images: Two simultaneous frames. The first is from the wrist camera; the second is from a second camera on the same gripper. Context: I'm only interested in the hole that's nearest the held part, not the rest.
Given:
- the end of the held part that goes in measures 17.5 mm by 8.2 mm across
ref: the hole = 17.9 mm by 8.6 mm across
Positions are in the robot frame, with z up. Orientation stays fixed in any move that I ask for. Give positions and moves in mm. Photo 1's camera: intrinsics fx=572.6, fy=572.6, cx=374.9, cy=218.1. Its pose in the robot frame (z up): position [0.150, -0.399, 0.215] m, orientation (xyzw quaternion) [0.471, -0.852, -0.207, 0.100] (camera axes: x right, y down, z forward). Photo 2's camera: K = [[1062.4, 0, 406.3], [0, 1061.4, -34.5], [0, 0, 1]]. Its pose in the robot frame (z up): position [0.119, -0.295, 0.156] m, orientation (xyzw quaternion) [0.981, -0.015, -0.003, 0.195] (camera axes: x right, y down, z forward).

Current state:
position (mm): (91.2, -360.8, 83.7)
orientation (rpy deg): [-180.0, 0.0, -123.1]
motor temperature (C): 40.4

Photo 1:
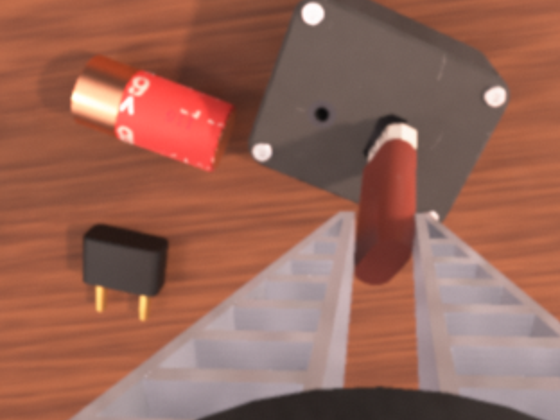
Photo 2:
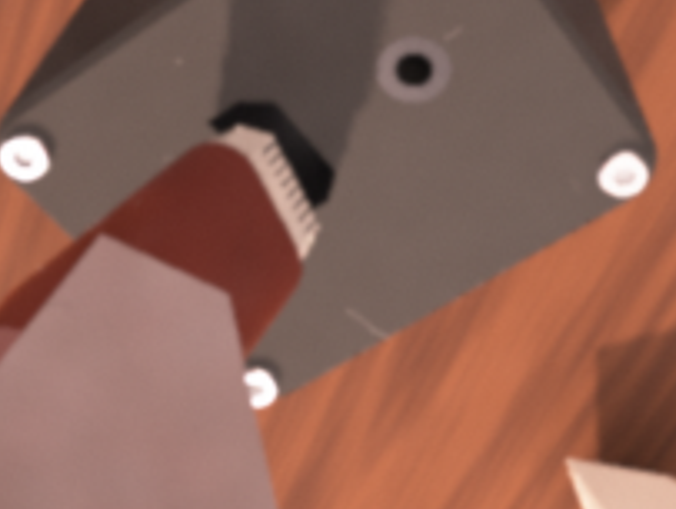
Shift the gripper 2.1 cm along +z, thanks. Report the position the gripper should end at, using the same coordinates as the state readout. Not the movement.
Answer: (91.2, -360.8, 104.7)
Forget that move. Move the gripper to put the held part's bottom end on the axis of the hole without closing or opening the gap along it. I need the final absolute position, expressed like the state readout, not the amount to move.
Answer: (92.2, -358.9, 83.7)
